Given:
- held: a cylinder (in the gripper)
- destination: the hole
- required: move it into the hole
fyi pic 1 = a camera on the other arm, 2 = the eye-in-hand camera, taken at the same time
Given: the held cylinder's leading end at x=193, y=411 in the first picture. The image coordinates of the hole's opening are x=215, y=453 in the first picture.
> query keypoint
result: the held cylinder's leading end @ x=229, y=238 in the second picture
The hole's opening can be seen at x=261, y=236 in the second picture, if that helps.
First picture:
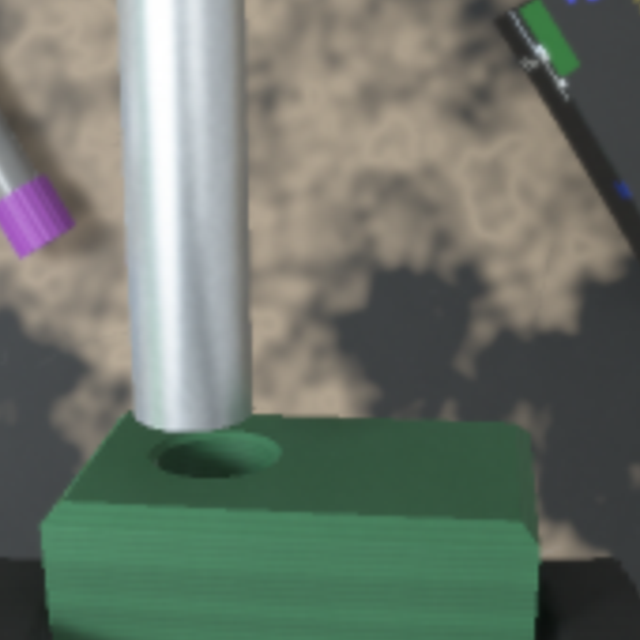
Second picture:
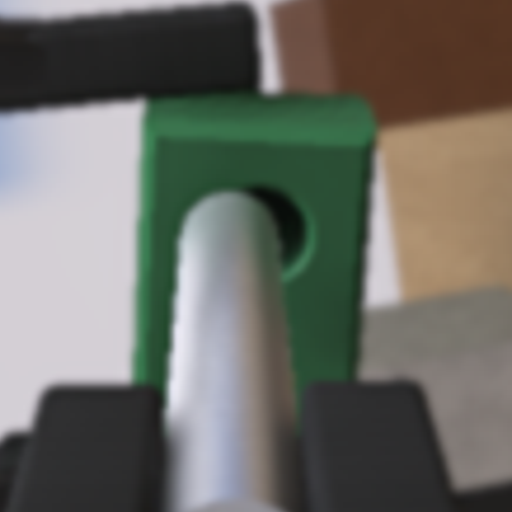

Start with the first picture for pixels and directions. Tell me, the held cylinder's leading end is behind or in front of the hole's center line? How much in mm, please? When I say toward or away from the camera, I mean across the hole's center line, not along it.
in front, 2.7 mm
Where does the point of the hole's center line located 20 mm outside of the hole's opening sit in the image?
x=207, y=189
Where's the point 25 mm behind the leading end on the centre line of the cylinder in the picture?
x=182, y=61
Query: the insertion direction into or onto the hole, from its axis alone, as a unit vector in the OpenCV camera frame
[0.01, 0.94, 0.34]
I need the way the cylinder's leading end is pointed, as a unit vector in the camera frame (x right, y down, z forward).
[0.01, 0.94, 0.34]
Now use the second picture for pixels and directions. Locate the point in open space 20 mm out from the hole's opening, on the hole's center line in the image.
x=266, y=305
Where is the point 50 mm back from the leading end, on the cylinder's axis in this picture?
x=232, y=470
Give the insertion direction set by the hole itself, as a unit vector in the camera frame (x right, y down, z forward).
[0.01, -0.26, 0.96]
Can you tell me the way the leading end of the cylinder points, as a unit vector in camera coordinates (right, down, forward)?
[0.01, -0.26, 0.96]
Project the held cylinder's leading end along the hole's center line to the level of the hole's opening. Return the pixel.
x=229, y=225
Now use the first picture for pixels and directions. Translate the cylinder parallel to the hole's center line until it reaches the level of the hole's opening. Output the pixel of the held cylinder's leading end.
x=195, y=467
